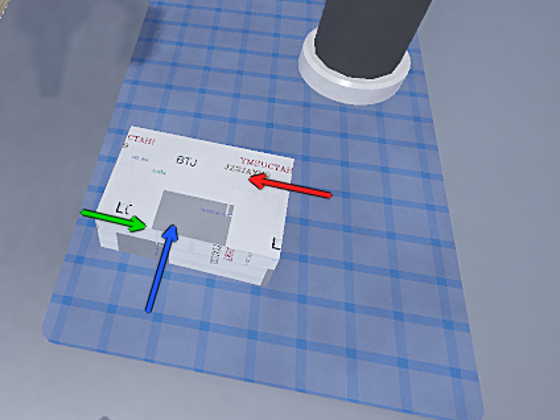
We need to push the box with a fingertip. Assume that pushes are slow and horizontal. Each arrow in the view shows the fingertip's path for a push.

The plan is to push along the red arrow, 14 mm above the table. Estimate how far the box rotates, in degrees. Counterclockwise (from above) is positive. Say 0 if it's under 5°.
17
